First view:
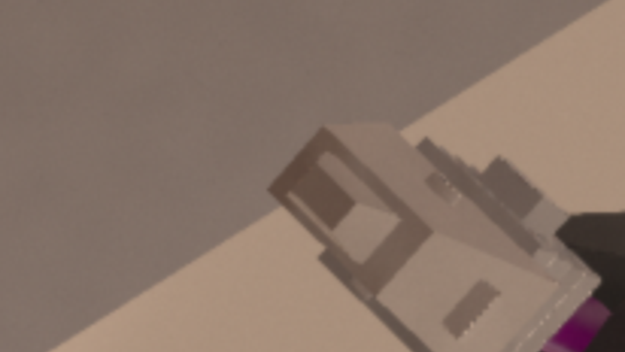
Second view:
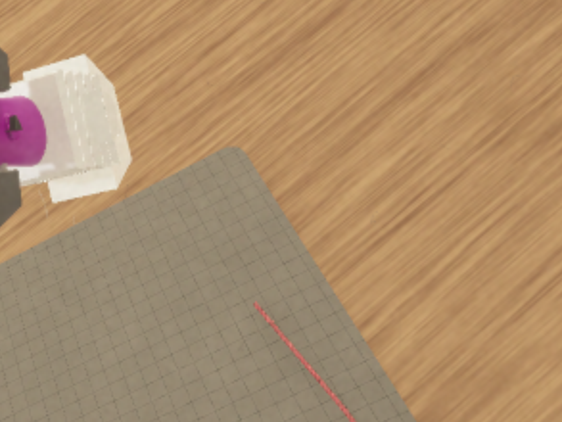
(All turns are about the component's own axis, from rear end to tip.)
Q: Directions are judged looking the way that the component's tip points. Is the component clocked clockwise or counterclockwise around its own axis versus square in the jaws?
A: counterclockwise
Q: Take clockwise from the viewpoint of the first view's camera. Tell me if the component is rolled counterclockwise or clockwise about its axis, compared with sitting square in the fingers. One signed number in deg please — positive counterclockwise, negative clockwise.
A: -8
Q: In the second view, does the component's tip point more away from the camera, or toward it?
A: away
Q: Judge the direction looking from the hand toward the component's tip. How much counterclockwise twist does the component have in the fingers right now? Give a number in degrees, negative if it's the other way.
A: 8
